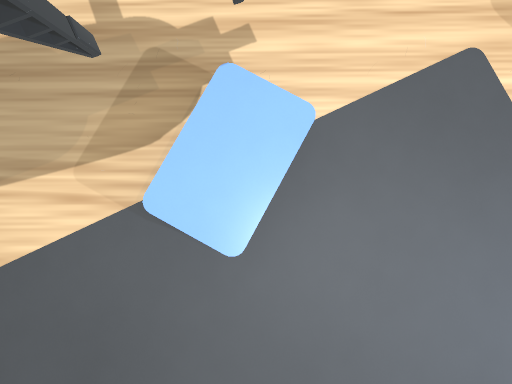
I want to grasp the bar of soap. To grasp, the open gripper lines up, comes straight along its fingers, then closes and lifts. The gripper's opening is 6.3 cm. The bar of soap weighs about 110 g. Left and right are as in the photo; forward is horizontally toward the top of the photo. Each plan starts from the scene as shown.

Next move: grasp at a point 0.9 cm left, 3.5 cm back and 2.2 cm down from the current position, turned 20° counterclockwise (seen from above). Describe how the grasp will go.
The fingers miss it, and close on air.

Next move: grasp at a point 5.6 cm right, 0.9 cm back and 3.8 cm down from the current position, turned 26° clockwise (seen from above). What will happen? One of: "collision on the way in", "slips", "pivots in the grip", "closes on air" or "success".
collision on the way in

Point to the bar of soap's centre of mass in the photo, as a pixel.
[232, 161]

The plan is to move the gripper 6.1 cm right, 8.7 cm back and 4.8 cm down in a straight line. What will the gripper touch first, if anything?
The bar of soap
